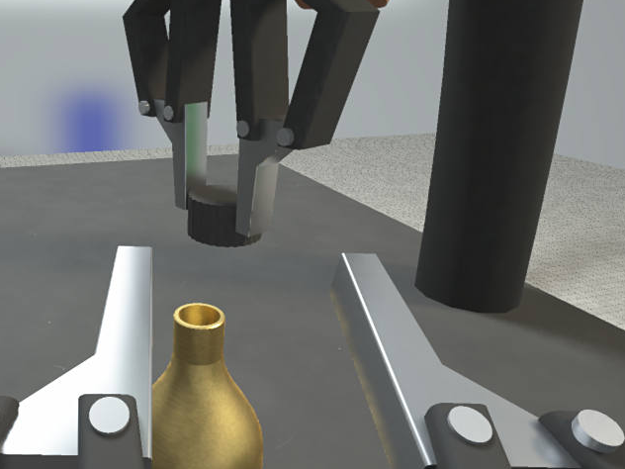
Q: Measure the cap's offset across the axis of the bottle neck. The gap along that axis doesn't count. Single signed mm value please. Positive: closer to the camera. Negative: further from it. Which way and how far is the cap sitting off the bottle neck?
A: -6.1
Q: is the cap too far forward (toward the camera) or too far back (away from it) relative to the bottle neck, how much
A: too far back, 6.1 mm
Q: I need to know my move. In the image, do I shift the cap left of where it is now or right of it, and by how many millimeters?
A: Left of it, 7.2 mm
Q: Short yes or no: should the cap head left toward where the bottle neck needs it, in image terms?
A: Yes
